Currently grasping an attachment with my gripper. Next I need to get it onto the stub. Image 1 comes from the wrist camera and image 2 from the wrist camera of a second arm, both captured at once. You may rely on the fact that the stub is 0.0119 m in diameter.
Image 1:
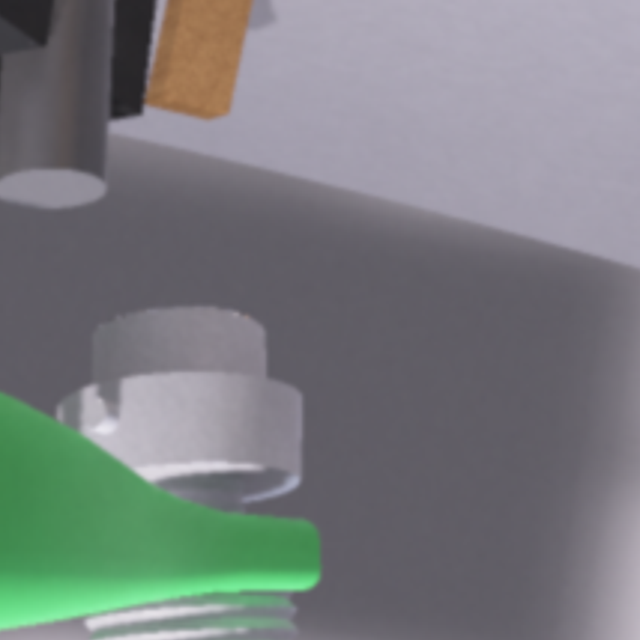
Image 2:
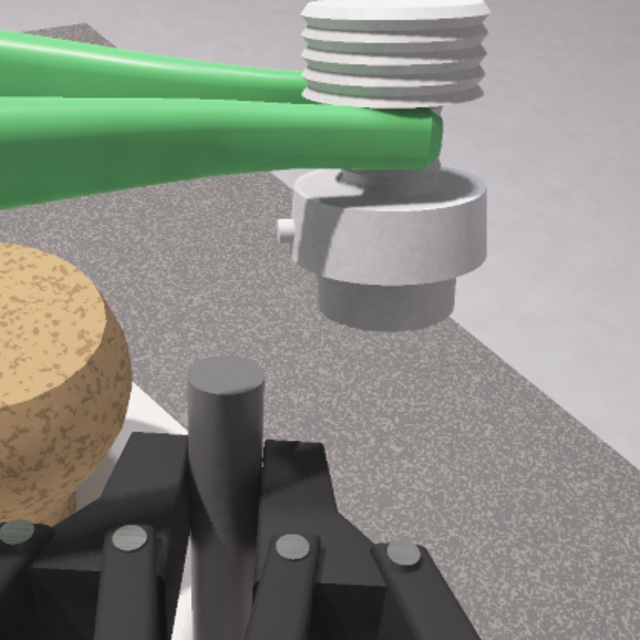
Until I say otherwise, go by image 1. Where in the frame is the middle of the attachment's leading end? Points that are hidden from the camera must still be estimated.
(178, 334)
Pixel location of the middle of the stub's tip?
(50, 189)
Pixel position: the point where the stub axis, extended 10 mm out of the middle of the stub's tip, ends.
(47, 282)
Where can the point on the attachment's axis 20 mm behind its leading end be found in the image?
(184, 503)
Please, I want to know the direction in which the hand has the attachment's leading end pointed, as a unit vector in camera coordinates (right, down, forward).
[-0.10, -0.98, 0.14]
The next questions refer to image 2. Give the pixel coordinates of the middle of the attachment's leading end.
(385, 305)
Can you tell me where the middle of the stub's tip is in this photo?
(226, 374)
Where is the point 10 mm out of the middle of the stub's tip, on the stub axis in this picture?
(226, 314)
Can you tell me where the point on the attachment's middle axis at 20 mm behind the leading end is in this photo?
(389, 171)
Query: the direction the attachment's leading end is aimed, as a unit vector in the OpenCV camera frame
[0.02, 0.89, 0.46]
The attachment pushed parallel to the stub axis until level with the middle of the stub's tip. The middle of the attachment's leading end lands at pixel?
(378, 370)
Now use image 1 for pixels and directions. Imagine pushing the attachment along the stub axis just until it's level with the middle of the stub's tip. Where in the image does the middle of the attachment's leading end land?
(177, 242)
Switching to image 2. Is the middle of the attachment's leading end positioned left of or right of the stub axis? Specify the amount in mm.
23.4 mm right
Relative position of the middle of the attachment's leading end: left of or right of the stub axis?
right
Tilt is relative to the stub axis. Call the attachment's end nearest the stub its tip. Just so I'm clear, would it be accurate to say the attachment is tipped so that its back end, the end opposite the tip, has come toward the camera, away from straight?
No
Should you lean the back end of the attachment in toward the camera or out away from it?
toward
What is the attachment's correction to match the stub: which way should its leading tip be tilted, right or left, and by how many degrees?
Left, 4 degrees
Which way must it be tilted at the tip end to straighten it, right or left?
left
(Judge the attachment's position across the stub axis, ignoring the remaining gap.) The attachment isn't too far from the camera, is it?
Yes, it is.
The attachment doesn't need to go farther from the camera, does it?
No, it doesn't.
